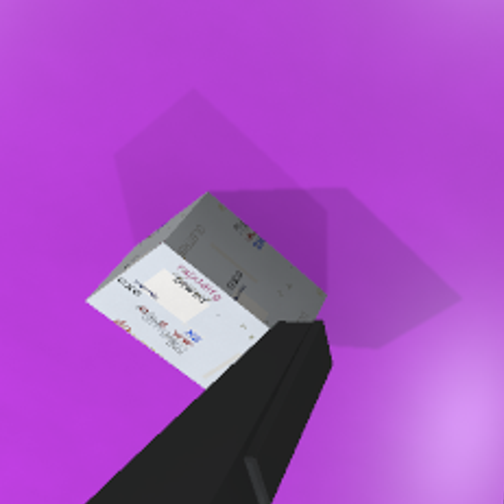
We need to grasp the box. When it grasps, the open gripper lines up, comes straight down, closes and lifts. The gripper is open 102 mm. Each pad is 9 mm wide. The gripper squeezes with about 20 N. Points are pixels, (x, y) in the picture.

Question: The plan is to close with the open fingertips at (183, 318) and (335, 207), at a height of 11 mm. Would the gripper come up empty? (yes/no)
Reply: no
